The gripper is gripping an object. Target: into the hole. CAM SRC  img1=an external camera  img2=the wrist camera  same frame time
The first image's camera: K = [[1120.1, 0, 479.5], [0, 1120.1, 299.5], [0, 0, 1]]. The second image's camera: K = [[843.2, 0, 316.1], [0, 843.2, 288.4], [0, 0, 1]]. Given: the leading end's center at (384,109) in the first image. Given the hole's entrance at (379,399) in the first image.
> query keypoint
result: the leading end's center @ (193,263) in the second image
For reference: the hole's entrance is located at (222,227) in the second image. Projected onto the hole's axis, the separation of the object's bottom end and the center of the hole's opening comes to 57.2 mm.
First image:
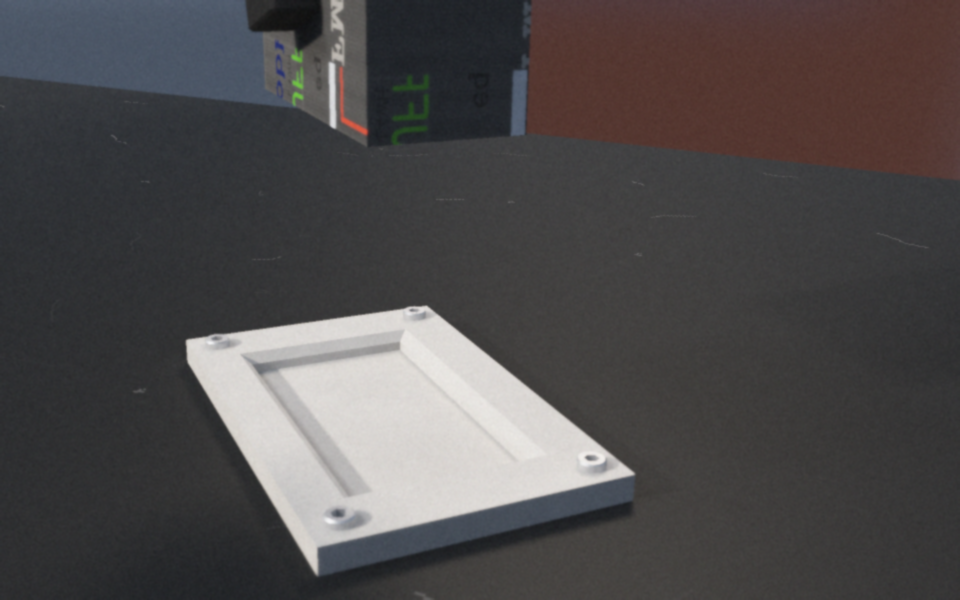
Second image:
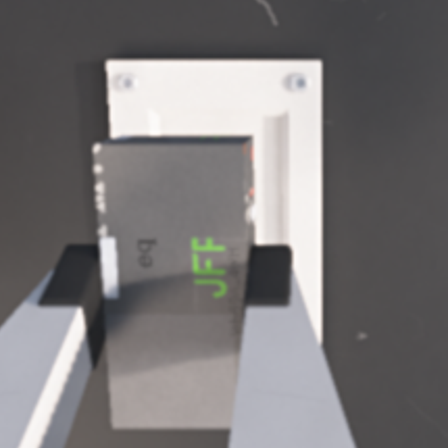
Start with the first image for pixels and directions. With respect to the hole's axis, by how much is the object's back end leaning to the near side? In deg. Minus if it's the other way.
0
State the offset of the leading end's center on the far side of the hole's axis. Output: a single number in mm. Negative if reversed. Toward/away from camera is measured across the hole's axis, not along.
-2.8
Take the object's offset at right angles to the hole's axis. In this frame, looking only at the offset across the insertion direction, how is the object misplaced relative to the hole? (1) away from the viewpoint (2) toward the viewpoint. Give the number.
2
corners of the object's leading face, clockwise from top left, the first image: (265,88), (396,82), (526,135), (367,147)
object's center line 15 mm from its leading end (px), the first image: (383,22)
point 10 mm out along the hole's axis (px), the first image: (379,352)
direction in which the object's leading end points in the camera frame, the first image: [-0.02, 0.94, 0.34]
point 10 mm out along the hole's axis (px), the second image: (218,234)
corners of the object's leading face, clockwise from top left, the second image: (122,134), (254,134), (258,383), (137,383)
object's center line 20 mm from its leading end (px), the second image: (178,287)
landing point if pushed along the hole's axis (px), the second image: (222,217)
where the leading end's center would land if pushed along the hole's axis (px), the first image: (385,406)
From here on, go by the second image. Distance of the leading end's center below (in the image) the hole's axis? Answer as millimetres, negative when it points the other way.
-3.0
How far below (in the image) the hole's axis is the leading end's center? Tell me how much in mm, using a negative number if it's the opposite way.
-3.0
